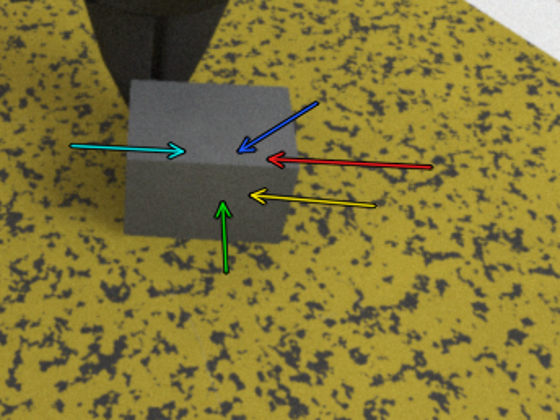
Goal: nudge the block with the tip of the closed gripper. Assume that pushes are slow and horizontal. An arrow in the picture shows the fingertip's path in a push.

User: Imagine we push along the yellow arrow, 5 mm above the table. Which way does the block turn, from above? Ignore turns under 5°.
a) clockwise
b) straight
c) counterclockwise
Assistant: b
